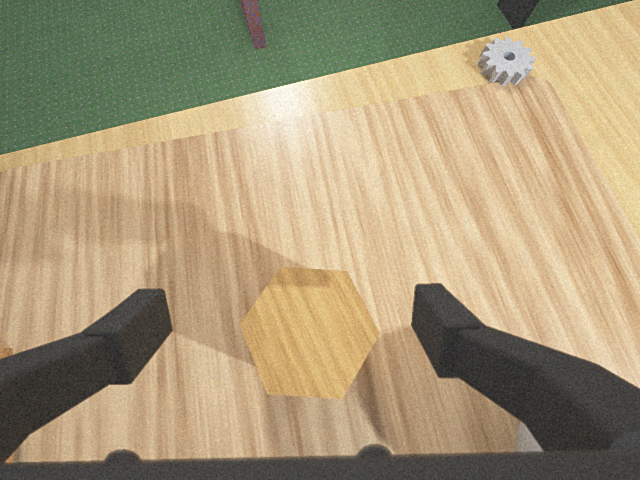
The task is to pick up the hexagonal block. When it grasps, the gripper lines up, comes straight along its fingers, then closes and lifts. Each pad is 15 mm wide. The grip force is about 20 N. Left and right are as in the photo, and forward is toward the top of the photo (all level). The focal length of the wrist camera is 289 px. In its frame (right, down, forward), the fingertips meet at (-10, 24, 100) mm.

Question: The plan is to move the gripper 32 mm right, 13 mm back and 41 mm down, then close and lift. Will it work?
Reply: No.
